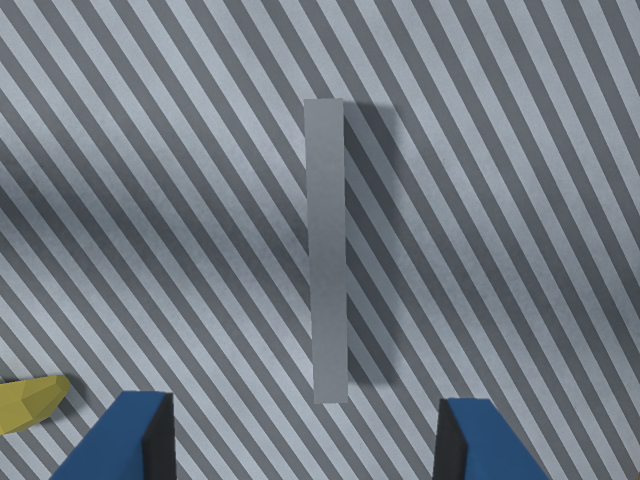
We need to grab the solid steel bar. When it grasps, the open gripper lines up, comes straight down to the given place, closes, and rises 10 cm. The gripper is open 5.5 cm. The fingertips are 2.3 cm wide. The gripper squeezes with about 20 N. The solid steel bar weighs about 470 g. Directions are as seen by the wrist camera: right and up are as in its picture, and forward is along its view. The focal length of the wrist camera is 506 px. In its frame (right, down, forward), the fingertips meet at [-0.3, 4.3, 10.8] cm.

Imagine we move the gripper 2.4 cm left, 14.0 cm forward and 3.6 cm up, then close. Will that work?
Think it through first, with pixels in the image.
Open fingertips: [208, 252] and [320, 255]
Their height above the table: 0.5 cm
Way in: a finger hits the solid steel bar at [324, 244].
Answer: No.

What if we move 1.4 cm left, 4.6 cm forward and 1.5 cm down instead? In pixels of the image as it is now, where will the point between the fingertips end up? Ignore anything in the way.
[264, 430]

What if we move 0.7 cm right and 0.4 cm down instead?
[337, 460]

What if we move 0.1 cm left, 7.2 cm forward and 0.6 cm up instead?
[309, 344]

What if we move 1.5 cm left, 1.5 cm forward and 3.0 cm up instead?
[245, 294]
